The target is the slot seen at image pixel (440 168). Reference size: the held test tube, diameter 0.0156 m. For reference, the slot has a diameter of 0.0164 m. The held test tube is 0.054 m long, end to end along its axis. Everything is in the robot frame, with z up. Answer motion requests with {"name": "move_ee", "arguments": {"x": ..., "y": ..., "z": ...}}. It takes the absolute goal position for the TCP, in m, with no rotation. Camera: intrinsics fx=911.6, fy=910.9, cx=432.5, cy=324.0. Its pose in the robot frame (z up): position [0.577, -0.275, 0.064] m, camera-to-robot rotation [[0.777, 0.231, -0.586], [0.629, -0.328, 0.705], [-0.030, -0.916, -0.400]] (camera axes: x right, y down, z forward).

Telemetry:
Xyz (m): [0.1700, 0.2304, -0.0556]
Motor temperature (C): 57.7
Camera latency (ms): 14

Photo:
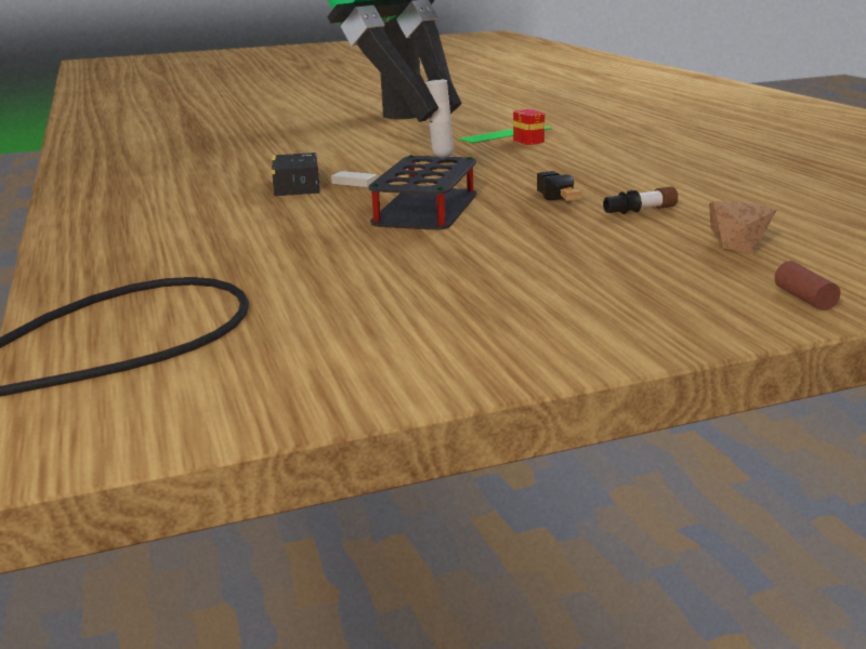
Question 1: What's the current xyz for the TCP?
[0.1700, 0.2304, -0.0556]
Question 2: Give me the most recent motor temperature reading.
57.7 C
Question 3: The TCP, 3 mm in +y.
{"name": "move_ee", "arguments": {"x": 0.1700, "y": 0.2334, "z": -0.0556}}
